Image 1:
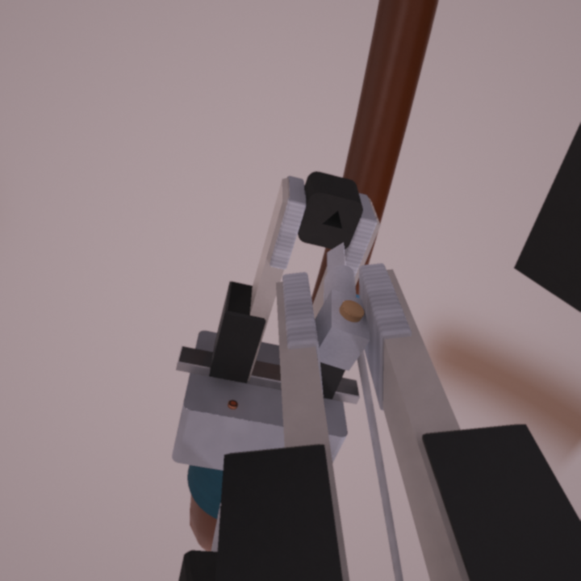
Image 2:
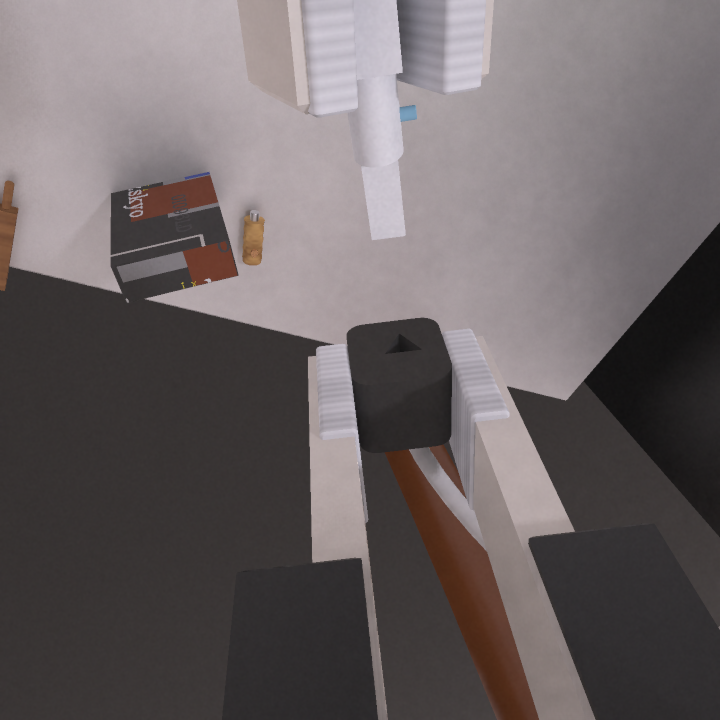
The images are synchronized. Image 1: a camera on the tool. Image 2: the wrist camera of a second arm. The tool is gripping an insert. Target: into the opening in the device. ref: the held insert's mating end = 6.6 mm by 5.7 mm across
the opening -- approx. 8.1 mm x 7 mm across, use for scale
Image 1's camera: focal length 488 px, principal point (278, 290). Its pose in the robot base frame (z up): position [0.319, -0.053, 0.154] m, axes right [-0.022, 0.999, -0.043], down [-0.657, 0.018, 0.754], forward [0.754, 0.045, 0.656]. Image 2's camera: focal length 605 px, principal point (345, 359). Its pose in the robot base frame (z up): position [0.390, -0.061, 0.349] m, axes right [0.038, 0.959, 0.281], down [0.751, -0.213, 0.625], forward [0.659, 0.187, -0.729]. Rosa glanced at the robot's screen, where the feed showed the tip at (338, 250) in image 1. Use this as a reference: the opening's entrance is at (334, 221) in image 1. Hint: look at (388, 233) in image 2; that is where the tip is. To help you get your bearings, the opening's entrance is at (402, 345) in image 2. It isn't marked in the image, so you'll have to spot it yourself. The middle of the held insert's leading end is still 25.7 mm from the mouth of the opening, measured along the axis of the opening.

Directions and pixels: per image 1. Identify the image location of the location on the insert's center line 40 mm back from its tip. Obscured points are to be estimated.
(340, 333)
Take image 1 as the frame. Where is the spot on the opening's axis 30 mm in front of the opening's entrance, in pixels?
(341, 264)
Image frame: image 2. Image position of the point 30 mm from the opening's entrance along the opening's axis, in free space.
(395, 217)
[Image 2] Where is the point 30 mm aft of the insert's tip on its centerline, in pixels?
(368, 71)
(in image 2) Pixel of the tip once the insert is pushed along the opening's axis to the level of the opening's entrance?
(394, 339)
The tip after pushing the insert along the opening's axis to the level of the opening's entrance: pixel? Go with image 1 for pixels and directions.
(332, 214)
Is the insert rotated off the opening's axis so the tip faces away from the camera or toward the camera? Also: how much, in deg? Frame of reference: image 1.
Toward, 1°
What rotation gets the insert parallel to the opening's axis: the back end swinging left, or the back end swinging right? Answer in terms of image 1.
Right
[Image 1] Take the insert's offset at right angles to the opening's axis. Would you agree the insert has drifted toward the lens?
Yes
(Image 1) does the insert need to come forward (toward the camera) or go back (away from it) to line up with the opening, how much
back, 2.7 mm
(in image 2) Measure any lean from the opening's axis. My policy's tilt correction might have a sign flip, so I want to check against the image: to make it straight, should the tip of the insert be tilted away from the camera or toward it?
The tip should be tilted toward the camera.
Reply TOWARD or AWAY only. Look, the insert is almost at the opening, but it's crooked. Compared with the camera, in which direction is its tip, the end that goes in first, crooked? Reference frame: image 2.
AWAY
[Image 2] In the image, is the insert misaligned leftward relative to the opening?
Yes
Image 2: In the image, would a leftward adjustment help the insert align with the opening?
No
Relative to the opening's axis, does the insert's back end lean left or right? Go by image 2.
Left
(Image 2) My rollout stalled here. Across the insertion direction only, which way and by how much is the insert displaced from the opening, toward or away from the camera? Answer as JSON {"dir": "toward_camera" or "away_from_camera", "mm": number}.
{"dir": "away_from_camera", "mm": 2.2}
